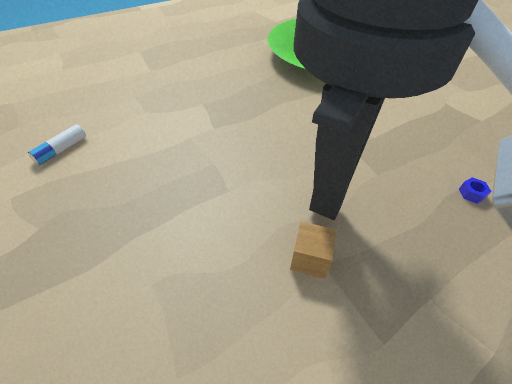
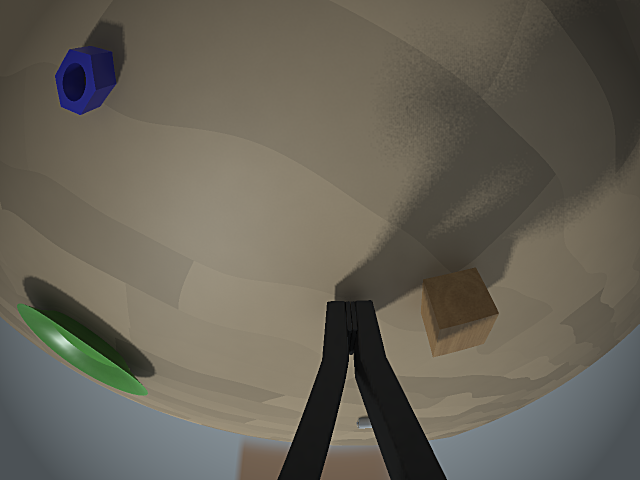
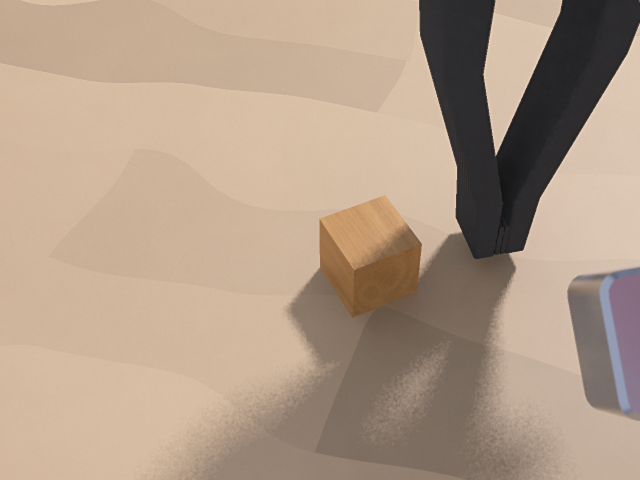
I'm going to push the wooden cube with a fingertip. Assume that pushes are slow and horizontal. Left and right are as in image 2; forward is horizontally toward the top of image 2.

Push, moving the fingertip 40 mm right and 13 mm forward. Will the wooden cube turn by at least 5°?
Yes

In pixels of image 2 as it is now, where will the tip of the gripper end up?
(441, 295)
